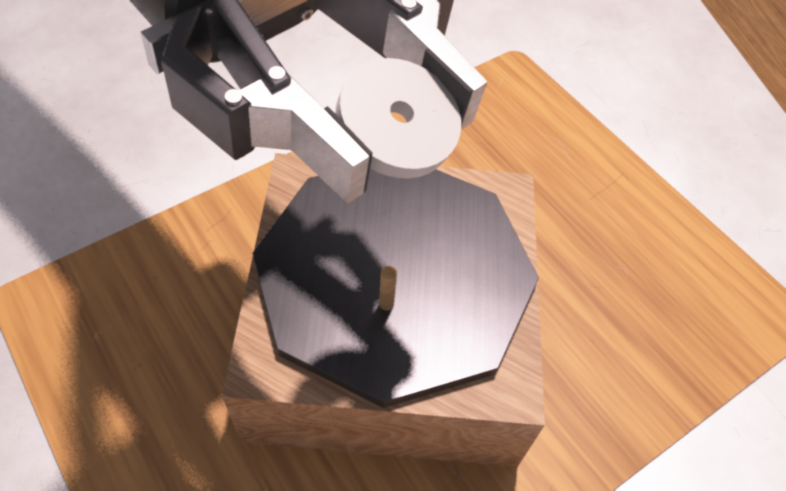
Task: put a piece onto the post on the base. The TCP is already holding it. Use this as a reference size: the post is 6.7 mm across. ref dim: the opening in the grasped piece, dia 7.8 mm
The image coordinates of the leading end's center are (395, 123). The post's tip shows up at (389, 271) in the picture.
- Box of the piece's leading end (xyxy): [334, 70, 452, 178]
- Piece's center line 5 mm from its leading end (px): (400, 114)
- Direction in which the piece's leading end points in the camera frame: [-0.31, 0.37, 0.87]
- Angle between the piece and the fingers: 101 degrees
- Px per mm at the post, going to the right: 2.4
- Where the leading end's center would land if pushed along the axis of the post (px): (385, 269)
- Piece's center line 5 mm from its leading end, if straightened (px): (395, 111)
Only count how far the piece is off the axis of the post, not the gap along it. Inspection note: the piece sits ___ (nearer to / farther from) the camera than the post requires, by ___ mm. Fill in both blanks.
Farther from, 0.8 mm
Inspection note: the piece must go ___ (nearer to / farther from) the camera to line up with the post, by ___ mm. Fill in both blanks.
Nearer to, 0.8 mm
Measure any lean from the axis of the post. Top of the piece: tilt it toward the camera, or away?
Away
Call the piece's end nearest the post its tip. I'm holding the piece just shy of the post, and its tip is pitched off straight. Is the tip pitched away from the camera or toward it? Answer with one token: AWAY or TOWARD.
AWAY
